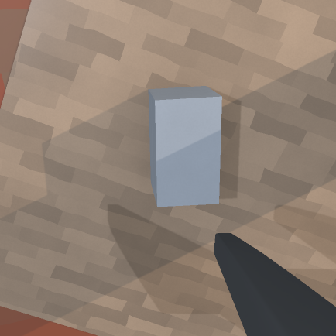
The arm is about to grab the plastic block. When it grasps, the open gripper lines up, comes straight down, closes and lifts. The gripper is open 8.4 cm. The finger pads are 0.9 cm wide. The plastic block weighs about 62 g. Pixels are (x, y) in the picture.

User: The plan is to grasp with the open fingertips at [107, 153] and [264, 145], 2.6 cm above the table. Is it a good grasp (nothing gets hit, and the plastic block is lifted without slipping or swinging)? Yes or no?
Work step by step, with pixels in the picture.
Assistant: Way in: clear.
The fingers overlap it by 1.0 cm from their tips.
Width at the pads: 3.2 cm
Once gripped, the pads press on it head-on.
Weight: about 62 g
Center of mass: [182, 144], 0.1 cm horizontally from the middle of where it's gripped
The pads can hold that.
Answer: Yes
